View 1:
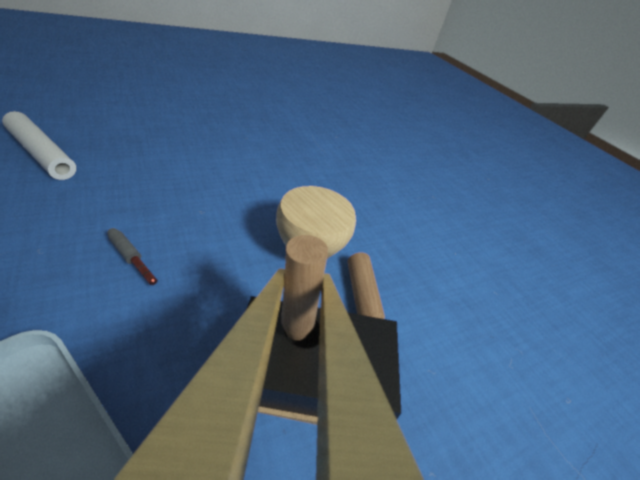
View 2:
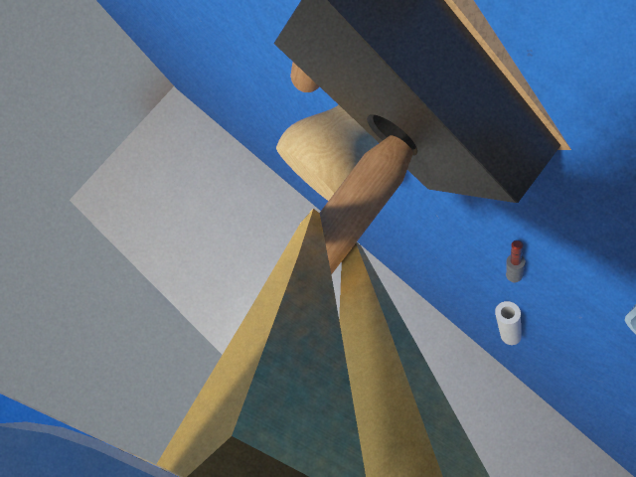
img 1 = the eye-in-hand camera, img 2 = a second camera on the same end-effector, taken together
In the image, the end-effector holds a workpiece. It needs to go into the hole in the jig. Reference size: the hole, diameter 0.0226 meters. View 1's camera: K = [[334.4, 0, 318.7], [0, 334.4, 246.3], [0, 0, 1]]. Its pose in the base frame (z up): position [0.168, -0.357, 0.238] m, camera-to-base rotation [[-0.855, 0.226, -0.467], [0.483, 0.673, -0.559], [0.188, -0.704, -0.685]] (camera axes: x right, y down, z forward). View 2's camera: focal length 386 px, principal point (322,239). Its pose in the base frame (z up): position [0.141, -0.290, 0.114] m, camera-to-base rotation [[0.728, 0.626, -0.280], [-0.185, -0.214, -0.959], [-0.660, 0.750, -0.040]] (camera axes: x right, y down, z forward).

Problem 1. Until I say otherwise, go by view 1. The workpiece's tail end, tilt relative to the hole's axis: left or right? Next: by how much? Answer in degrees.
1° right
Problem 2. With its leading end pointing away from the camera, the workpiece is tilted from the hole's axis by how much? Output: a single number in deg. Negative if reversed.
0
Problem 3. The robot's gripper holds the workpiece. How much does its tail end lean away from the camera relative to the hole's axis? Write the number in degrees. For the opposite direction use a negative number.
0
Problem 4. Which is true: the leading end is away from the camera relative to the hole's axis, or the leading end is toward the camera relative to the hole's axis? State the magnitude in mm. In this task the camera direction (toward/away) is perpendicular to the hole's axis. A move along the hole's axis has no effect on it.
2.2 mm toward
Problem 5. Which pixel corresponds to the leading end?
(296,331)
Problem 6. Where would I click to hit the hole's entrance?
(304,330)
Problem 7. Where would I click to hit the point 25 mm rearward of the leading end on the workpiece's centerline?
(299,307)
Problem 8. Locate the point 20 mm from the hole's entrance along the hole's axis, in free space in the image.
(307,311)
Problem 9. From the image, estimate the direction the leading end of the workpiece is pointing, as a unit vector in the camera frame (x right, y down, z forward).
[-0.12, 0.72, 0.69]
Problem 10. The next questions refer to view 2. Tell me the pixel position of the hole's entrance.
(391,135)
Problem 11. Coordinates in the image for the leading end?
(400,145)
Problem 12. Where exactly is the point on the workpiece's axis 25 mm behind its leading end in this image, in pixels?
(364,192)
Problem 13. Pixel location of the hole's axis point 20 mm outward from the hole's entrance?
(363,173)
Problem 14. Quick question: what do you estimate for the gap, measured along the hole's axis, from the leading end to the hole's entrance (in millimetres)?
1.2
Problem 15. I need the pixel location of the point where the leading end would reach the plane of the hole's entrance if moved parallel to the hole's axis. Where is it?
(402,143)
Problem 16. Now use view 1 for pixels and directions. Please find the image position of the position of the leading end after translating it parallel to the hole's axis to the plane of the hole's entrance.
(296,332)
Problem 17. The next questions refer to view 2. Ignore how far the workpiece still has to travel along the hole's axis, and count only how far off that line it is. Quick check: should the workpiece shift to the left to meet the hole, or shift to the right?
It should shift to the left.
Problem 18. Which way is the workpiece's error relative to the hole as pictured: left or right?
Right
